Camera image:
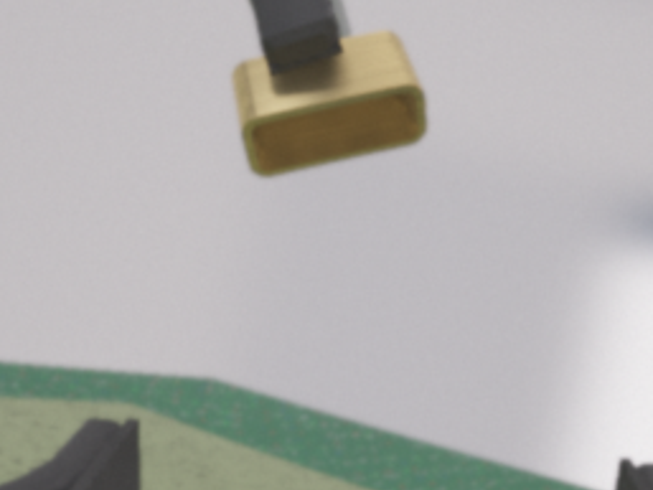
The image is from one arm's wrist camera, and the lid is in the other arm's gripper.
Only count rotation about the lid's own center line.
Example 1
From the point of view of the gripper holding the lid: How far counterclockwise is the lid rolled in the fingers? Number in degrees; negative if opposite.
7
